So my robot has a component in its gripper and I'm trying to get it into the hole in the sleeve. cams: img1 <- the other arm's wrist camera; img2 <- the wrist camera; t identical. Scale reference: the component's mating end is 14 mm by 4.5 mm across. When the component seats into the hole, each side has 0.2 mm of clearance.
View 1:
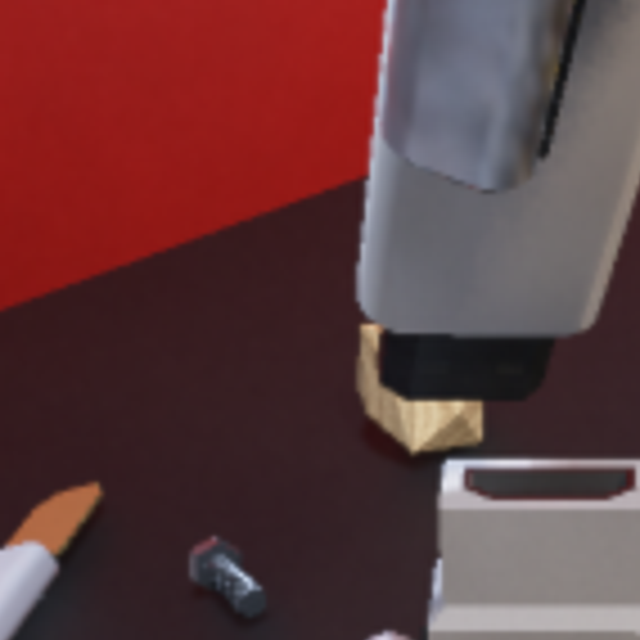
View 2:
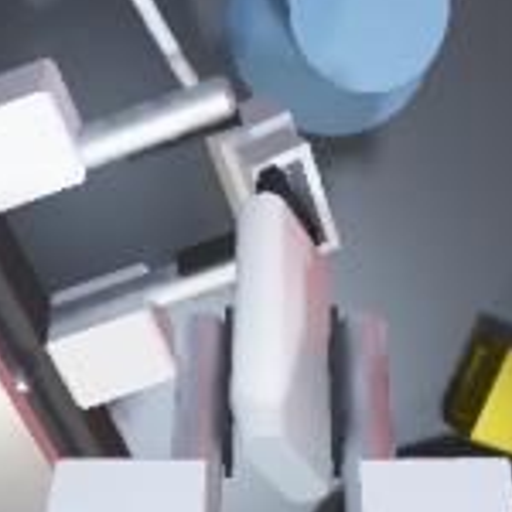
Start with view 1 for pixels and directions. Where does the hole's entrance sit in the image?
(548, 483)
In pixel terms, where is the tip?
(461, 383)
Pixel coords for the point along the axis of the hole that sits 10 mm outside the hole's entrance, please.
(549, 379)
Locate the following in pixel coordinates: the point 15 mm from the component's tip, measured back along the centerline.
(491, 242)
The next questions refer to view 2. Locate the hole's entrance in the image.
(297, 208)
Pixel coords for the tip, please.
(284, 201)
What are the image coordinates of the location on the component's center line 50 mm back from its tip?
(286, 463)
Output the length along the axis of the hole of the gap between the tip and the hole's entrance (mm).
11 mm
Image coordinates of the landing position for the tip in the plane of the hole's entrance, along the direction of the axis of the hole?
(262, 178)
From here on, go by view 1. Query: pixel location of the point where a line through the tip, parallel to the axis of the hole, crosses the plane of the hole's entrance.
(465, 503)
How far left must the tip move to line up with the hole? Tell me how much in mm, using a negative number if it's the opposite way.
-8
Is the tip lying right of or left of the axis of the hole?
Left
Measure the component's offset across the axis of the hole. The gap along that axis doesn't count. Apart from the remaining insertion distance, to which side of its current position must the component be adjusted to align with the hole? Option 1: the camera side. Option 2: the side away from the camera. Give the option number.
2
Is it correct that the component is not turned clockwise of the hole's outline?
Yes
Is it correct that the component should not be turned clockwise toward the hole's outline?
No
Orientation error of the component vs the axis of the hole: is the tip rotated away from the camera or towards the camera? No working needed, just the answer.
Away
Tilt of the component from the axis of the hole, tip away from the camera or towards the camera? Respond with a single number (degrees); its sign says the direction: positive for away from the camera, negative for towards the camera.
23.7
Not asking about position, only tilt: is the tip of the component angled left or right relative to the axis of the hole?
Left
